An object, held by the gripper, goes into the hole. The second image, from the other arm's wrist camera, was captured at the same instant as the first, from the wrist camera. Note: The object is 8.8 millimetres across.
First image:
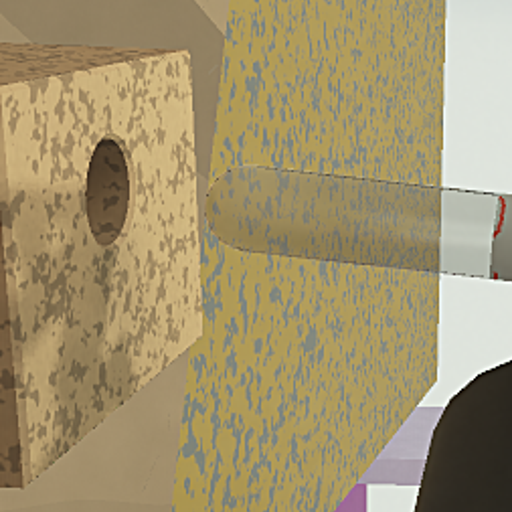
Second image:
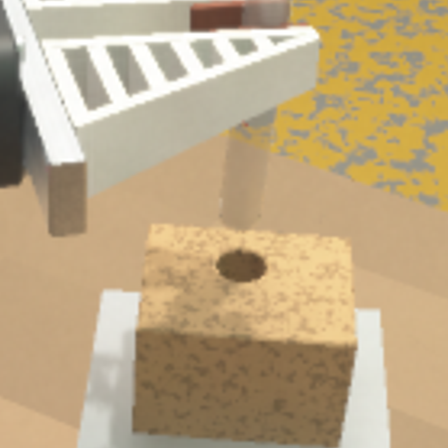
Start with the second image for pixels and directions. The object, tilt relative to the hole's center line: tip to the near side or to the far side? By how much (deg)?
5° to the far side

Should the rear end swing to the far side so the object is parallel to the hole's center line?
Yes

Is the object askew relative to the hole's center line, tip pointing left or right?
Left

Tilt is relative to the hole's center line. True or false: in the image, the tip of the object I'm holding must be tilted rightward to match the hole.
True
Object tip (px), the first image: [207, 203]
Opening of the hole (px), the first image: [112, 192]
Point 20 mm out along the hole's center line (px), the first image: [308, 199]
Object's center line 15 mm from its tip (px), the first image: [357, 220]
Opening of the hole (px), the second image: [241, 264]
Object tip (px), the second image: [237, 226]
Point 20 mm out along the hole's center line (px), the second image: [248, 186]
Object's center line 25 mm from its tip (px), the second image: [251, 130]
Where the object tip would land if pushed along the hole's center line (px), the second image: [234, 265]
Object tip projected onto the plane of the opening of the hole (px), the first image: [105, 199]
